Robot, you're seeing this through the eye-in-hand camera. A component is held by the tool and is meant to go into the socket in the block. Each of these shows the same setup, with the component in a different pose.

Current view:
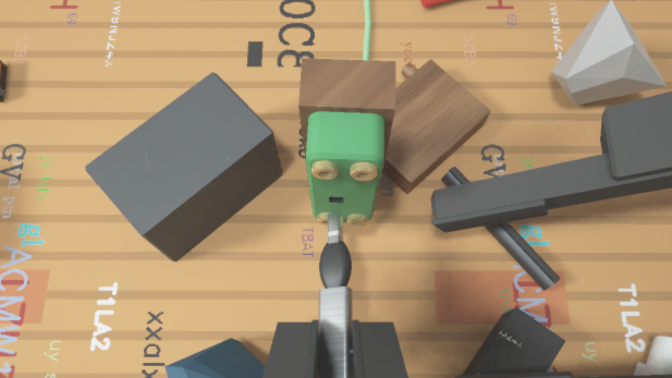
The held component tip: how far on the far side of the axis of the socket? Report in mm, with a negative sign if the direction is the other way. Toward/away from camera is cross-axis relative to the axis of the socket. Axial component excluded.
+4.8
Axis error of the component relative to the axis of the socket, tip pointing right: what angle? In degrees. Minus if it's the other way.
-2

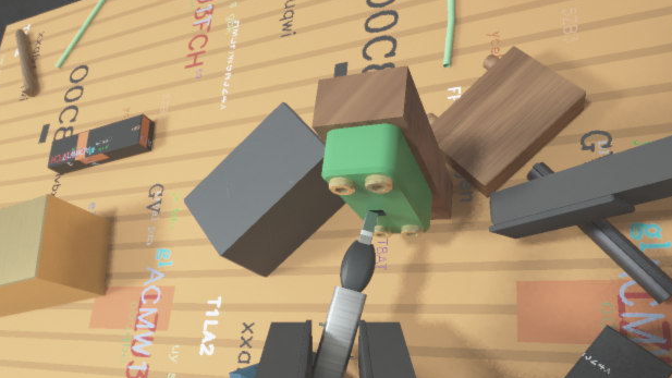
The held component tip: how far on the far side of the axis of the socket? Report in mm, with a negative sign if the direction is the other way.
-0.4
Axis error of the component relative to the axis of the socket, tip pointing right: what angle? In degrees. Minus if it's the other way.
+9

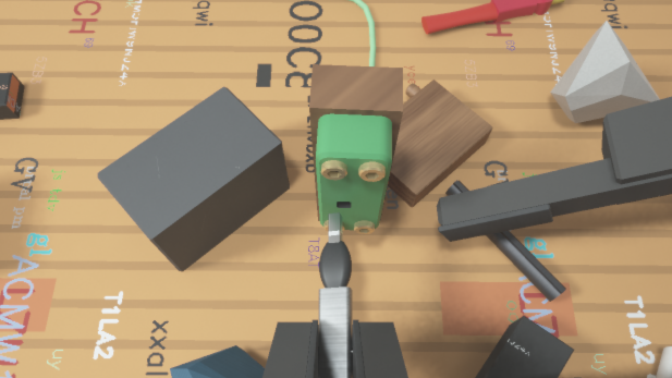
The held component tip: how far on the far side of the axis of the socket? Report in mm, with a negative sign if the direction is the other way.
+2.7
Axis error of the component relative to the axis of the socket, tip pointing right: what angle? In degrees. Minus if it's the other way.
-3

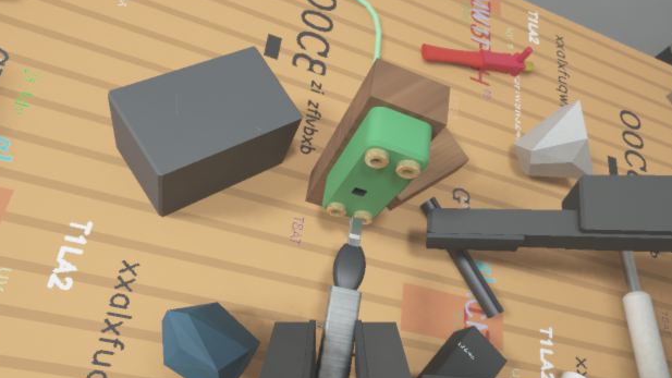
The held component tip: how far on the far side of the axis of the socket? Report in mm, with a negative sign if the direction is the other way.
-1.9
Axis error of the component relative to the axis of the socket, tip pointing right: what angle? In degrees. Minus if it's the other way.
0

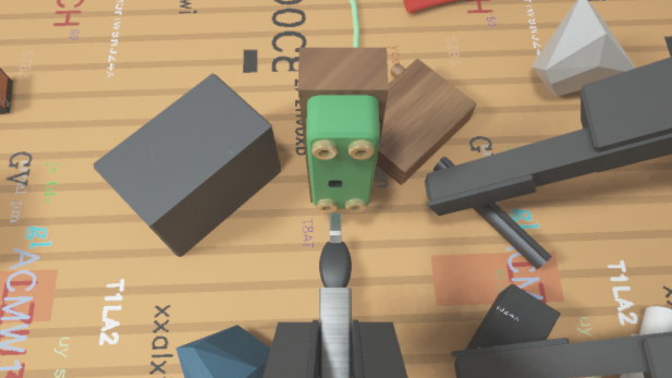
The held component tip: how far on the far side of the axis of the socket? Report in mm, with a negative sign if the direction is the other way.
0.0
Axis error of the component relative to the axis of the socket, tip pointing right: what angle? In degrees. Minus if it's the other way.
0

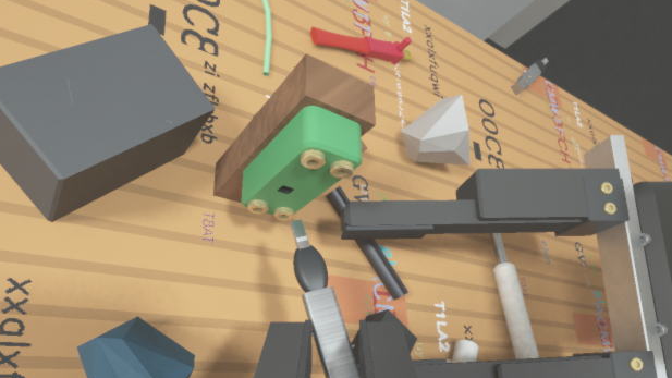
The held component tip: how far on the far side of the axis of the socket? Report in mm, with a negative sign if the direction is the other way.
+0.4
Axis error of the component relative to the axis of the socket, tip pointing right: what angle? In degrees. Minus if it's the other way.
-16

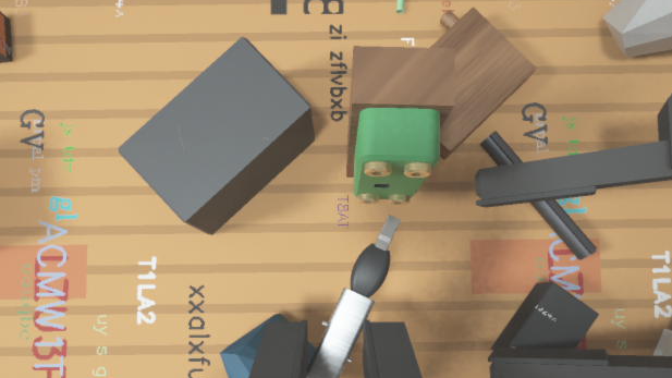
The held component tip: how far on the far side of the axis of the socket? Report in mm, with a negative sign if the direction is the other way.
-4.1
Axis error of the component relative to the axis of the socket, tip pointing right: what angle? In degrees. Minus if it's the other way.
+23

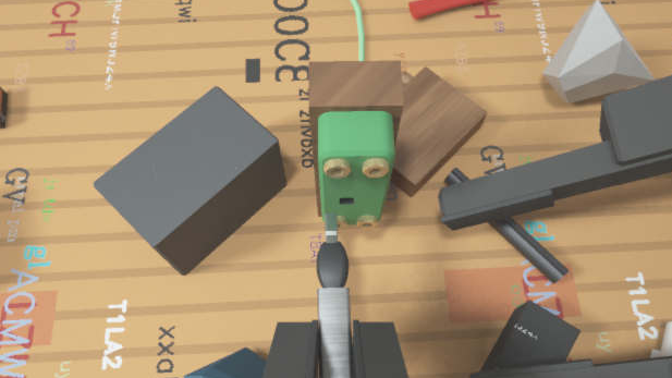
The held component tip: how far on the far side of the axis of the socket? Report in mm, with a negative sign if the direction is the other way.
+3.5
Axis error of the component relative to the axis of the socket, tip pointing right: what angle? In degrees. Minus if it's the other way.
-1
